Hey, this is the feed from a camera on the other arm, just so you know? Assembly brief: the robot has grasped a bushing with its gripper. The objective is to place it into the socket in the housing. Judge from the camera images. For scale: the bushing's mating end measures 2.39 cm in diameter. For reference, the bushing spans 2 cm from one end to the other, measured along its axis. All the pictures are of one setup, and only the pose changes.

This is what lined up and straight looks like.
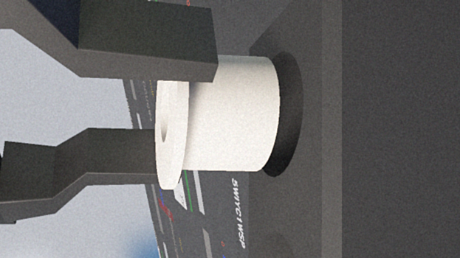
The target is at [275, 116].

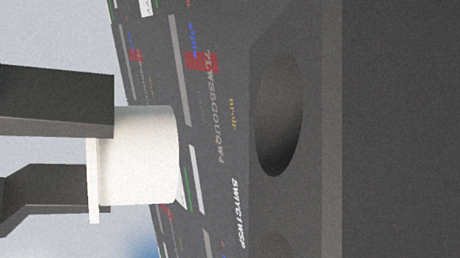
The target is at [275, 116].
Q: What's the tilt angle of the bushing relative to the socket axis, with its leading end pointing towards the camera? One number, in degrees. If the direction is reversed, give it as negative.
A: -2

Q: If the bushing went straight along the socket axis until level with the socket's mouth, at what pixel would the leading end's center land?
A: [250, 156]

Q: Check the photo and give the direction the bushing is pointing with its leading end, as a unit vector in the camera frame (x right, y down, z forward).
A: [0.99, -0.04, 0.11]

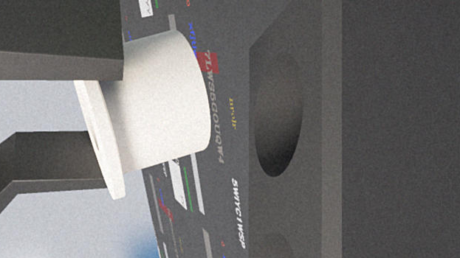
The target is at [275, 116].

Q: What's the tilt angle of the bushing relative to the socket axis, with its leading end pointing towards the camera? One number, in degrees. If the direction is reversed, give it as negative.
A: -6

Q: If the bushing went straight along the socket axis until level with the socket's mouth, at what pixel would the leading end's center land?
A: [286, 95]

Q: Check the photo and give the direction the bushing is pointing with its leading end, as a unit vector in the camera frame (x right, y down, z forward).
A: [0.95, -0.30, 0.12]

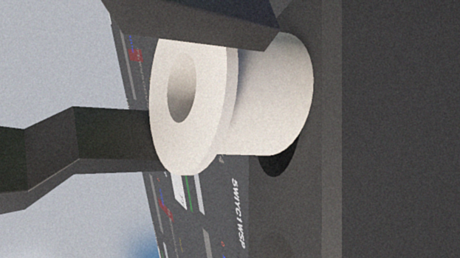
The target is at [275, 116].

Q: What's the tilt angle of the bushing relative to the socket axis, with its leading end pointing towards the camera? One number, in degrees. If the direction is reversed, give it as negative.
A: -15

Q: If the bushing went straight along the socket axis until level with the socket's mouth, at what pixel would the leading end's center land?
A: [286, 96]

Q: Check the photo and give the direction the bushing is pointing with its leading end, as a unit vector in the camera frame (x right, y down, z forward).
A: [0.94, -0.02, 0.35]

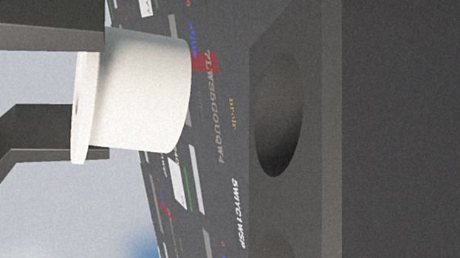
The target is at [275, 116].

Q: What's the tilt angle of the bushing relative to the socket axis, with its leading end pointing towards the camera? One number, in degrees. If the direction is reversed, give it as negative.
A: -7

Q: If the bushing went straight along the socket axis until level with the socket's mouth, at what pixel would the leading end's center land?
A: [272, 100]

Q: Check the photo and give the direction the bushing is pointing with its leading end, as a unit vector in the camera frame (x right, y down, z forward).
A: [0.97, 0.07, 0.23]

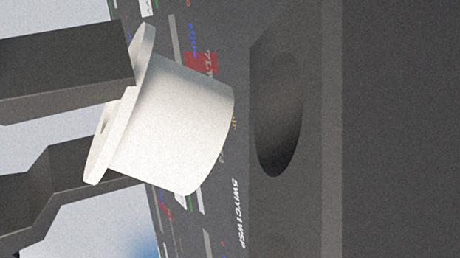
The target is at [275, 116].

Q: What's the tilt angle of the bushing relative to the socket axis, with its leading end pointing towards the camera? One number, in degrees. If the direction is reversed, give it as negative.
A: -5

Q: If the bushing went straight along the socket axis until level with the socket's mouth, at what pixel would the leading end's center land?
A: [280, 142]

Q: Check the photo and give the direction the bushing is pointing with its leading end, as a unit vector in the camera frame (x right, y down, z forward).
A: [0.92, 0.33, 0.23]

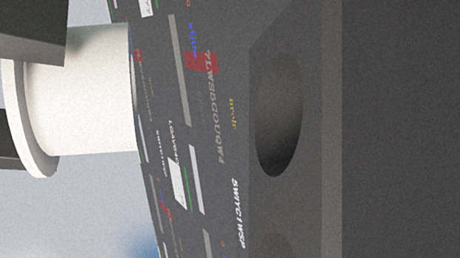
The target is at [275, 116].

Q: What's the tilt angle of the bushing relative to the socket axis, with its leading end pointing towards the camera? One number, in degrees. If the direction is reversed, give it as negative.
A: 7

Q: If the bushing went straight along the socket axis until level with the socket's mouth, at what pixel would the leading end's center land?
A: [288, 94]

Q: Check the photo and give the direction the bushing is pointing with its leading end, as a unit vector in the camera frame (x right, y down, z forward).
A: [1.00, -0.06, -0.05]

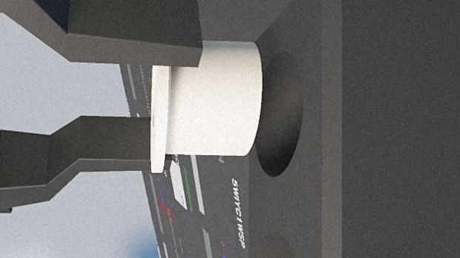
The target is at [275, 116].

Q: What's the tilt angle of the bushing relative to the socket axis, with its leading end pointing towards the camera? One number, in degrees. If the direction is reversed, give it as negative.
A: 4

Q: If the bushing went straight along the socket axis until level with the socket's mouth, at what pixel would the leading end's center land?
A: [273, 101]

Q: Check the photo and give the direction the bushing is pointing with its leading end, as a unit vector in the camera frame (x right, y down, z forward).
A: [1.00, 0.02, 0.02]
